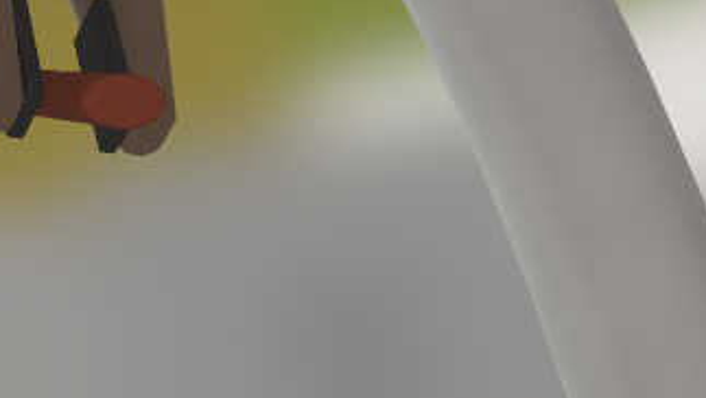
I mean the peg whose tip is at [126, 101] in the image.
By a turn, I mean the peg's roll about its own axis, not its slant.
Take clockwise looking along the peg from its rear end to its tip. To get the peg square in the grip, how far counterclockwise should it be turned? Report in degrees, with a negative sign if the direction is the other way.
8.6

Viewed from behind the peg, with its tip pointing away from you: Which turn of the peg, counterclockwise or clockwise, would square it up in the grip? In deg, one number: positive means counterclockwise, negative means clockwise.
8.6

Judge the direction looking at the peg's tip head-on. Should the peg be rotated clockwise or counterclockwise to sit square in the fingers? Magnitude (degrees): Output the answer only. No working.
8.6° clockwise
